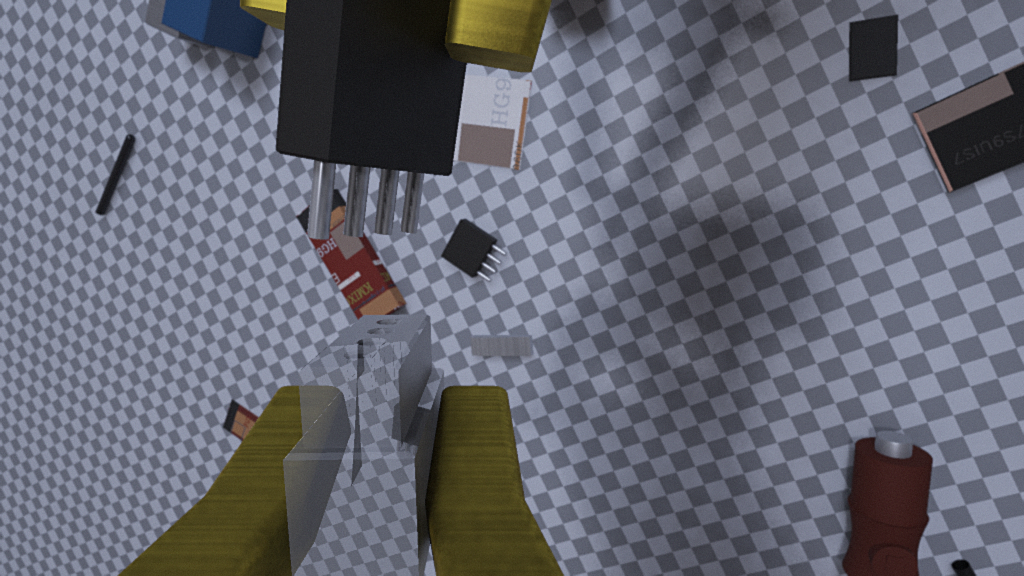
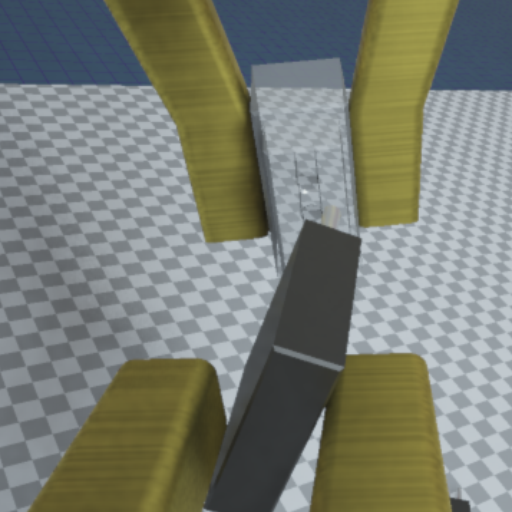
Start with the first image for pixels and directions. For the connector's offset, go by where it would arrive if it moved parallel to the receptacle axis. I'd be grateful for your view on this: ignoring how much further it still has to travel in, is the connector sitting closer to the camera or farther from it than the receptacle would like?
closer

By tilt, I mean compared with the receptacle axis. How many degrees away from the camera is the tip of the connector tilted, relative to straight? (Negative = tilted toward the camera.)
5°

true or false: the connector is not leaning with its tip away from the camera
false

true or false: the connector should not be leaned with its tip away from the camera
true

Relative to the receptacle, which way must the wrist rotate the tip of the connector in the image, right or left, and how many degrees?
Right, 9 degrees

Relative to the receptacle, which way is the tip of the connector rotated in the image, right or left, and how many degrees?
Left, 9 degrees

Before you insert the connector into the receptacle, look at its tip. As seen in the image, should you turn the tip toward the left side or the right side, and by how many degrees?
The right side, 9 degrees
